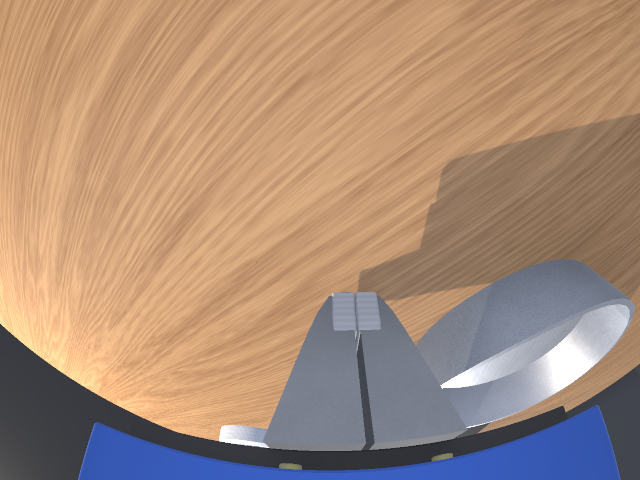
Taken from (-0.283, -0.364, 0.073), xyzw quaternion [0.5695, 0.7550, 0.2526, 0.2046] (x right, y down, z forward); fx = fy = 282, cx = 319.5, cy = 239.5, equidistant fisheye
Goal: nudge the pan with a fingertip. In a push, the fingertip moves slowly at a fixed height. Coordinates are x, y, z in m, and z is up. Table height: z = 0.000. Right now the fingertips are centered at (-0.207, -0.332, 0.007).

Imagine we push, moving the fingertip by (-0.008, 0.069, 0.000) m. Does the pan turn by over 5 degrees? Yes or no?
Yes

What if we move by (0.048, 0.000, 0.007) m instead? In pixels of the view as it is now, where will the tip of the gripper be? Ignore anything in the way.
(317, 376)
